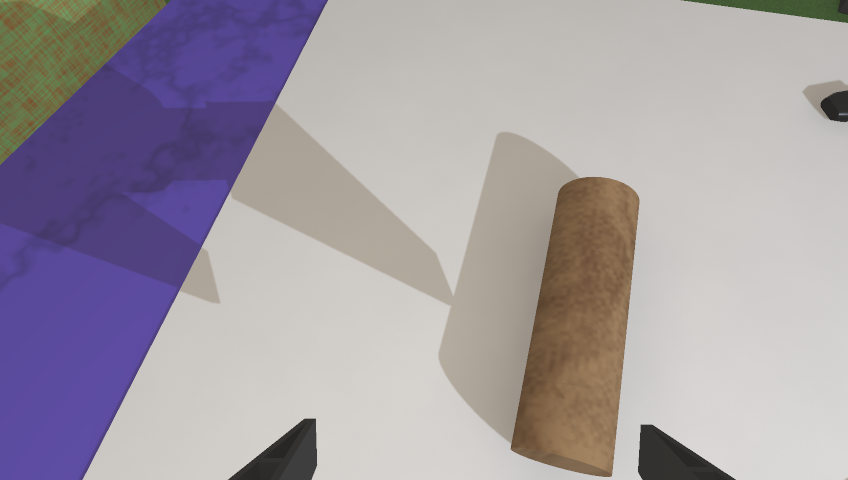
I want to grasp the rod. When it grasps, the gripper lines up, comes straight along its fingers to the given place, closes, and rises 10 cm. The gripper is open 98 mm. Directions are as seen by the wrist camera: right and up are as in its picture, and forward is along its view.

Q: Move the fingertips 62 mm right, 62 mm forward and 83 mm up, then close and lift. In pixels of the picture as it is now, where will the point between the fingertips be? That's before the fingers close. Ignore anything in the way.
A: (606, 192)

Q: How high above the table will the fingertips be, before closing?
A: 39 mm

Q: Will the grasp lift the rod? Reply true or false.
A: false

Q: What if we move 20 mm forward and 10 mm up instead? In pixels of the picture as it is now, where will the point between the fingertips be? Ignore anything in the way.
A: (470, 394)

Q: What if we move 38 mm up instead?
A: (475, 321)

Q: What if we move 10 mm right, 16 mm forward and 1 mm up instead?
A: (501, 422)

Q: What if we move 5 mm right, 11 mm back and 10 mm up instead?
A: (499, 426)
